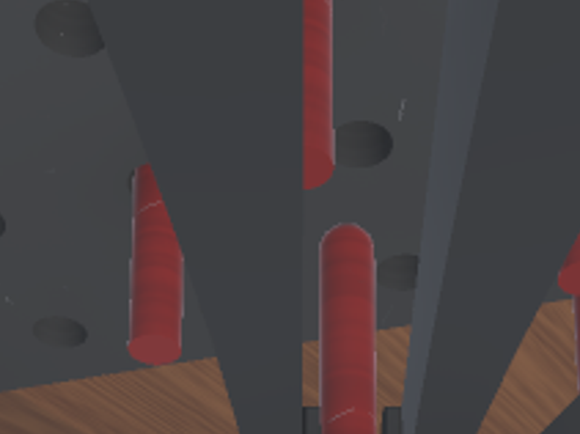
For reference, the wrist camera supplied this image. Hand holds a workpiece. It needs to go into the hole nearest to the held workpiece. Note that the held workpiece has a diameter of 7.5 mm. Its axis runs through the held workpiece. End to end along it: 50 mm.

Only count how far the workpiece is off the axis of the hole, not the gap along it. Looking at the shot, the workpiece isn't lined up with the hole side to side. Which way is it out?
Left
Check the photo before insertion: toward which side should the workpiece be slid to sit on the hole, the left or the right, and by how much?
The right, 2 mm
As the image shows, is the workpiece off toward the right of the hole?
No
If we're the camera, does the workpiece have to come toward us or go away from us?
away from us
